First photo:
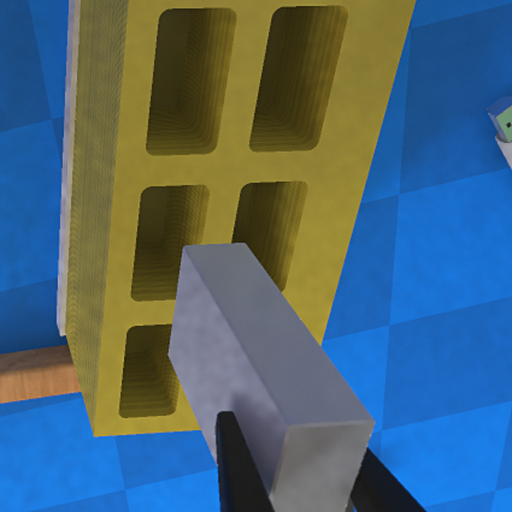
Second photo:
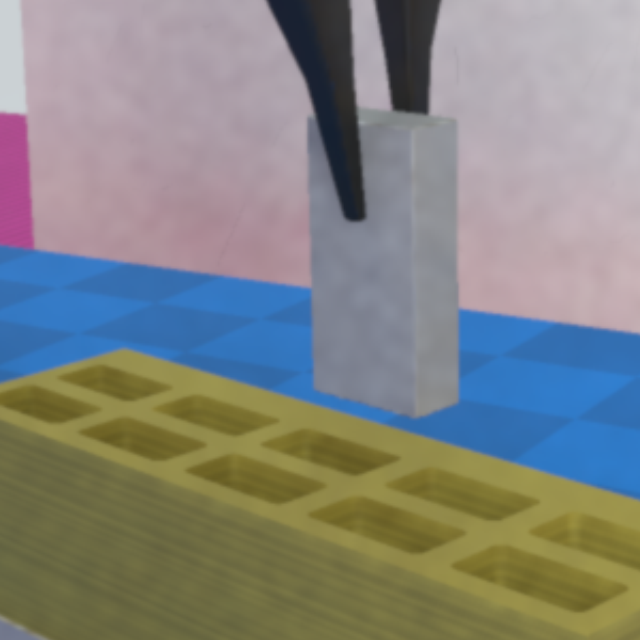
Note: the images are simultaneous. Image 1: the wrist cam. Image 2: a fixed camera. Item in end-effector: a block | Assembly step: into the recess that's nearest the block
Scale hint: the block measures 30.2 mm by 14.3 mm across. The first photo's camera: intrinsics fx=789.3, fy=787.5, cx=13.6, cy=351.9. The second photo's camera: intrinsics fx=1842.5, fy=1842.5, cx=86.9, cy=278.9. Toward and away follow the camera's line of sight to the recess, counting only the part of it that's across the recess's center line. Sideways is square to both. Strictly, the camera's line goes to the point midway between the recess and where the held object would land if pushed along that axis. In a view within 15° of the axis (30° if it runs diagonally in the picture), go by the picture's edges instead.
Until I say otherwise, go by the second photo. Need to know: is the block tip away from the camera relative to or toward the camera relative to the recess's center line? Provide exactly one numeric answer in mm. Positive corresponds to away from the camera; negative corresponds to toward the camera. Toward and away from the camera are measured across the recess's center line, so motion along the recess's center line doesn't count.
1.0
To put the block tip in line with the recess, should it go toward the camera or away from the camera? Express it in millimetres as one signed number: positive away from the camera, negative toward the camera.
-1.0
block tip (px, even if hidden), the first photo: (205, 301)
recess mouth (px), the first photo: (168, 245)
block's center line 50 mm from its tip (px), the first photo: (285, 444)
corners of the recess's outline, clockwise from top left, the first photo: (141, 186), (211, 184), (193, 298), (129, 301)
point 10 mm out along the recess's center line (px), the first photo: (179, 263)
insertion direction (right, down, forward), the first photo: [-0.10, -0.57, 0.81]
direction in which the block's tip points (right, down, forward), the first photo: [-0.09, -0.57, 0.82]
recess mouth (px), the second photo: (385, 523)
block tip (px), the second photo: (385, 397)
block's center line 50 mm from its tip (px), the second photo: (381, 173)
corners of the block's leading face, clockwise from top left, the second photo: (315, 390), (356, 376), (457, 403), (415, 418)
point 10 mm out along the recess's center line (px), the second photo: (385, 481)
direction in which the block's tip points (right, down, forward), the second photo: [0.06, 0.97, 0.25]
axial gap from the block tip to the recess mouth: 29.3 mm
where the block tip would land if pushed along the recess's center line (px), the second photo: (386, 521)
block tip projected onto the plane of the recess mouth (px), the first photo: (172, 243)
